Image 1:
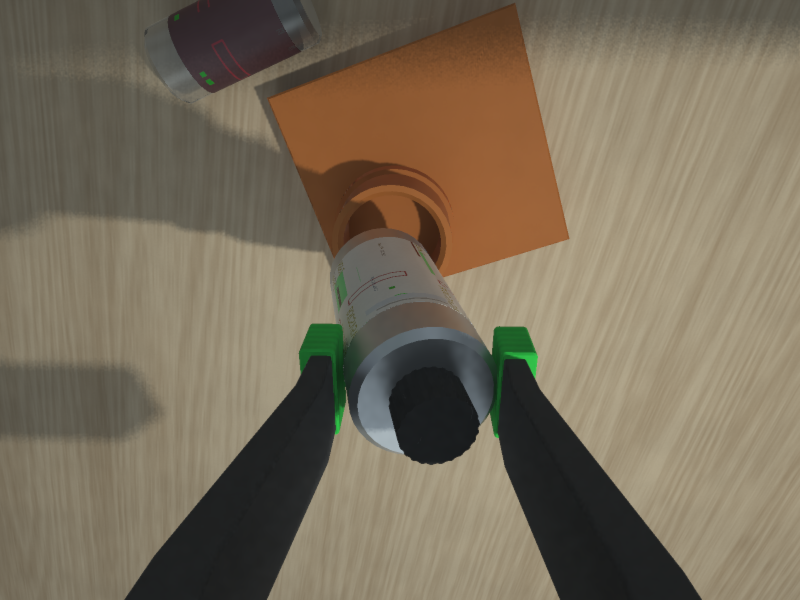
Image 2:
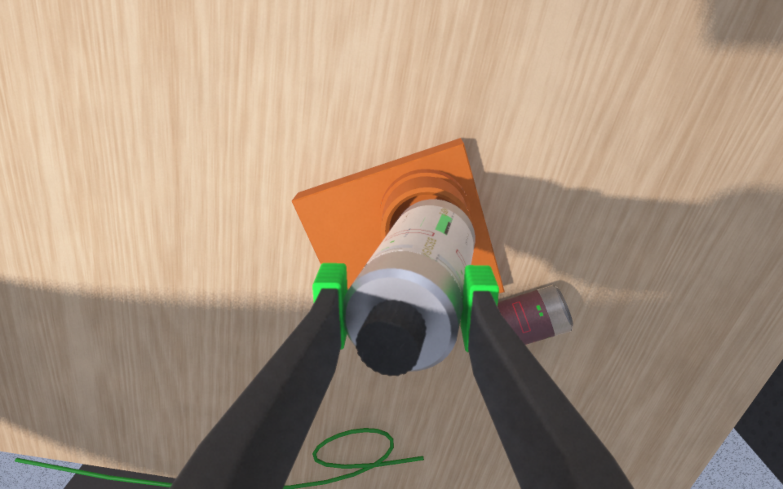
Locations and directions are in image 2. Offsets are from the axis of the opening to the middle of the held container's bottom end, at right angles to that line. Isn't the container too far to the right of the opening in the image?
Yes
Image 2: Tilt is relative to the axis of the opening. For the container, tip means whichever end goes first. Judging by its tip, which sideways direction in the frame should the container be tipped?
Left
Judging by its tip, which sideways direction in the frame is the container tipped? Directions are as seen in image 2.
Right
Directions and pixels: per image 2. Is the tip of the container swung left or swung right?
It's swung right.
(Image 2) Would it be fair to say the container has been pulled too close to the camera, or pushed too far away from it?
pulled
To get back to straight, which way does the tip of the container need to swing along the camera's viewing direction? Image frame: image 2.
Toward the camera
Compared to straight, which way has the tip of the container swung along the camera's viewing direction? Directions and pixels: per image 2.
Away from the camera
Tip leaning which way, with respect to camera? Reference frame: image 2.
Away from the camera.
